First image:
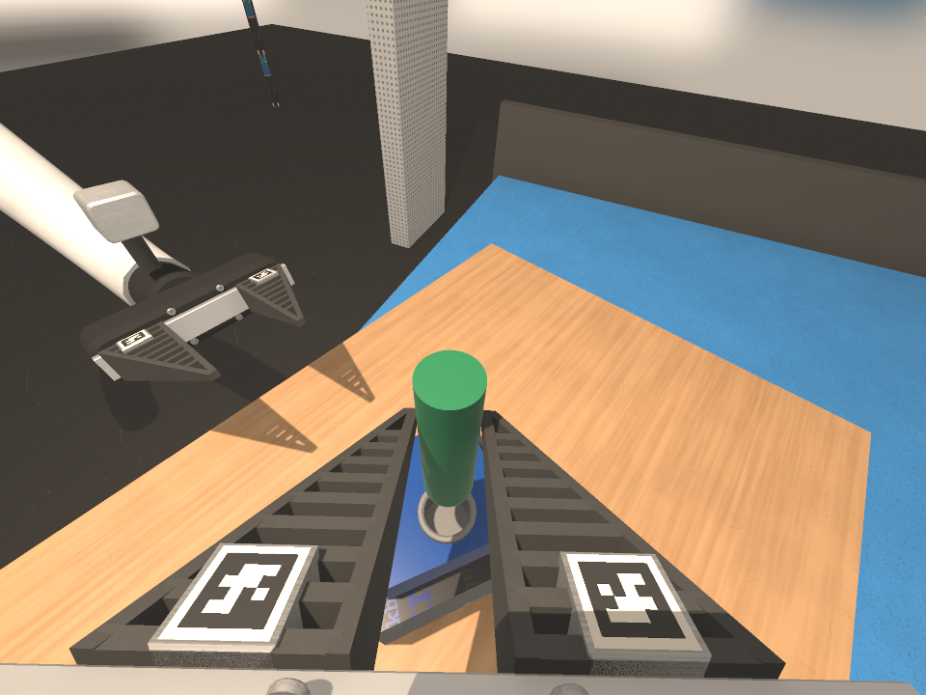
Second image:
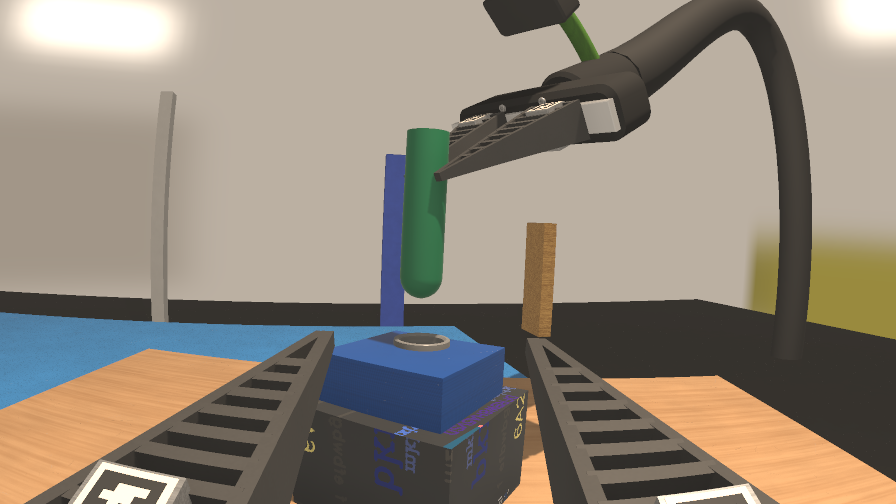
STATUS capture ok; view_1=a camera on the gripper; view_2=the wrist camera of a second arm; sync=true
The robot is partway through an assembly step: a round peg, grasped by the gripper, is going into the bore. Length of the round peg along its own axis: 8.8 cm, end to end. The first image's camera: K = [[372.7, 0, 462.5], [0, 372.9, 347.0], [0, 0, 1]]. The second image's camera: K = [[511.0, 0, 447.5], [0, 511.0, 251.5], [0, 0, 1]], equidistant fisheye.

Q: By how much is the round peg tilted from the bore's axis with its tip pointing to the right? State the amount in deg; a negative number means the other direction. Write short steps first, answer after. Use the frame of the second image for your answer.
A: Tip at [420, 297]
50 mm back along its center line: [424, 202]
If it were straight, that would be at [423, 202]
The difference has a component of 1.0 px to the right
At about 1.91 px/mm, that's 1.0 / 1.91 = 0.5 mm
Its tail end leans asin(0.5 / 50) = 1° that way, so its tip points to the left
Answer: -1
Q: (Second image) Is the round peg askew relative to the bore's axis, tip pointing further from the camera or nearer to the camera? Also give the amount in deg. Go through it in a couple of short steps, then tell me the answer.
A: If it were straight, the round peg would be seen about 82° from end-on
It's seen about 81° from end-on
Its tail end leans 82 - 81 = 1° nearer to the camera, so its tip points further from the camera
Answer: Further, 1°
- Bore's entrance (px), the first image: [447, 509]
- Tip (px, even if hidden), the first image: [448, 489]
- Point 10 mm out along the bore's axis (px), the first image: [447, 502]
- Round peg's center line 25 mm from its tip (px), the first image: [448, 467]
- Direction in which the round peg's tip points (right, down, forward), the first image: [-0.03, 0.66, 0.75]
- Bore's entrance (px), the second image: [421, 338]
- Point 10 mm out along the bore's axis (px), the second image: [422, 320]
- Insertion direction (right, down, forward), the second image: [-0.04, 1.00, 0.05]
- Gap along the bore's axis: 22.4 mm
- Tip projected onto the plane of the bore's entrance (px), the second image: [418, 338]
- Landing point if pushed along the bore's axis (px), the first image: [447, 505]
